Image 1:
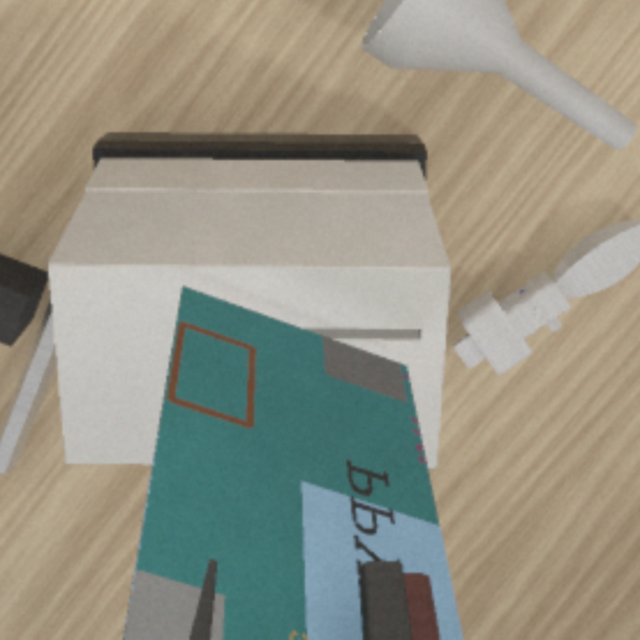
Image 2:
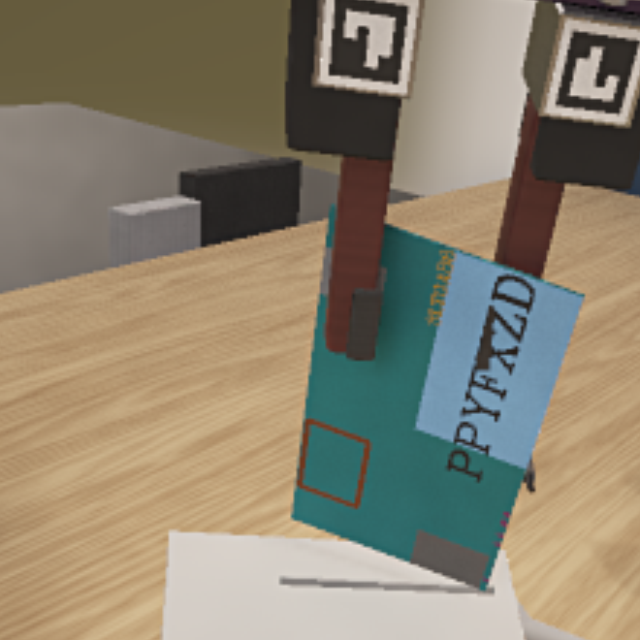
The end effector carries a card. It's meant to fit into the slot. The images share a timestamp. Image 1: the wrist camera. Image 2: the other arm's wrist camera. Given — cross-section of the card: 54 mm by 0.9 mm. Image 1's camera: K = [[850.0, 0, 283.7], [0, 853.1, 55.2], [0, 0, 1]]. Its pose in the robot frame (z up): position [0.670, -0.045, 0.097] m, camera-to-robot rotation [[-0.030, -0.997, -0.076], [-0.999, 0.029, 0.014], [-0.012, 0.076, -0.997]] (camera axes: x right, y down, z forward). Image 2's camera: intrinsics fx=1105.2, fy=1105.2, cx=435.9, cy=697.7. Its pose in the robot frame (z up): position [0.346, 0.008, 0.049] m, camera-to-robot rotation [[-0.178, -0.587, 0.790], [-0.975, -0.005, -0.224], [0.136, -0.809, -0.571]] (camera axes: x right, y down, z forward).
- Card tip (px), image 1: (296, 327)
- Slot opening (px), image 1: (298, 333)
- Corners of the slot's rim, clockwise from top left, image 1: (176, 327), (421, 330), (420, 340), (177, 337)
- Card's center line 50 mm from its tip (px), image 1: (303, 526)
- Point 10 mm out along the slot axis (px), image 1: (299, 361)
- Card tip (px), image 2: (388, 554)
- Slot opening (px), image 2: (389, 585)
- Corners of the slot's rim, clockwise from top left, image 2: (280, 577), (492, 587), (494, 594), (280, 584)
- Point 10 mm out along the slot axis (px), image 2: (394, 556)
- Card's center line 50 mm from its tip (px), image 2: (423, 397)
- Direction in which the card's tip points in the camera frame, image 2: [-0.19, 0.60, 0.77]
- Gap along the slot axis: 5.7 mm
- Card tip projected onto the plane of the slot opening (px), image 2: (385, 570)
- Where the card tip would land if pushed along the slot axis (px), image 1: (296, 312)

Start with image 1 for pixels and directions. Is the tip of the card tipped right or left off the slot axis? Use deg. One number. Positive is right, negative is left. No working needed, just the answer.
-1

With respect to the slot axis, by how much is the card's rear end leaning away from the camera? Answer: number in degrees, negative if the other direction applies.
+4

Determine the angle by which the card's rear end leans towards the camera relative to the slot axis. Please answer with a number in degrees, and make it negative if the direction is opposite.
-4

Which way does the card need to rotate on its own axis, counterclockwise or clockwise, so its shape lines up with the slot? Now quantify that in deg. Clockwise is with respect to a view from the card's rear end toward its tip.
Counterclockwise, 24°

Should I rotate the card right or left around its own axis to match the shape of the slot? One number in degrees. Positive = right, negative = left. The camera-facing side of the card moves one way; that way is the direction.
-24

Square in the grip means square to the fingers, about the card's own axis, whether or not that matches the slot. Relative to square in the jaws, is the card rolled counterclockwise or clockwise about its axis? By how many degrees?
Clockwise, 24°

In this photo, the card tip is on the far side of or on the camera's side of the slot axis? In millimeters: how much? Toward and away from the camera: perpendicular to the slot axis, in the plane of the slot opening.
Camera's side, 5.7 mm

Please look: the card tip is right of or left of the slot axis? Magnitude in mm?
Left, 0.5 mm

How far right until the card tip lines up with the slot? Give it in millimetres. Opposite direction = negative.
+0.5

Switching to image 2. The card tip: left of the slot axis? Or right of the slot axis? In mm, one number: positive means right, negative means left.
-1.7

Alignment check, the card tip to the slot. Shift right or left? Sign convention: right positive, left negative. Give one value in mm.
+1.7
